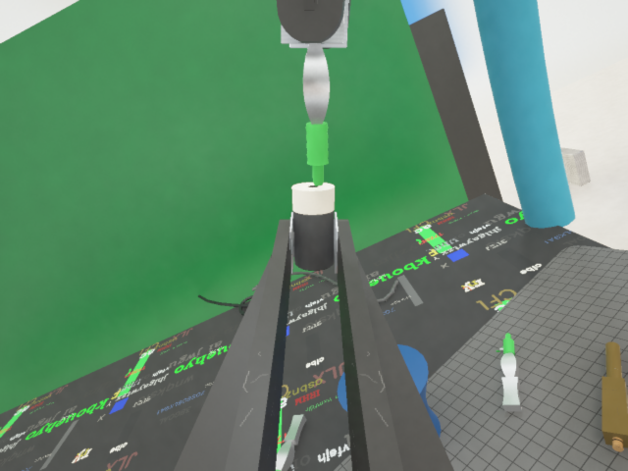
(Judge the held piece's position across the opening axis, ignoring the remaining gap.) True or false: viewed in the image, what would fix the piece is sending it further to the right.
False

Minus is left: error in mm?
2.0 mm

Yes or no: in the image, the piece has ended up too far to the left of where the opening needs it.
No

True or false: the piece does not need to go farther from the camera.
False

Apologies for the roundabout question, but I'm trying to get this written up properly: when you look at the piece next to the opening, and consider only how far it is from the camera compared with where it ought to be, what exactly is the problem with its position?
It's too close to the camera

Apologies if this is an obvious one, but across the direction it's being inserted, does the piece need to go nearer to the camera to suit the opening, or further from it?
further

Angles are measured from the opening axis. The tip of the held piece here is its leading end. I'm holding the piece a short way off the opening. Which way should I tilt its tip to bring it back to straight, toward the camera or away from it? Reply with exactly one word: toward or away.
toward

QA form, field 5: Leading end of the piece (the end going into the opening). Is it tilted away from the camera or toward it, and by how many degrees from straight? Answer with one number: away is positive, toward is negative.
6°
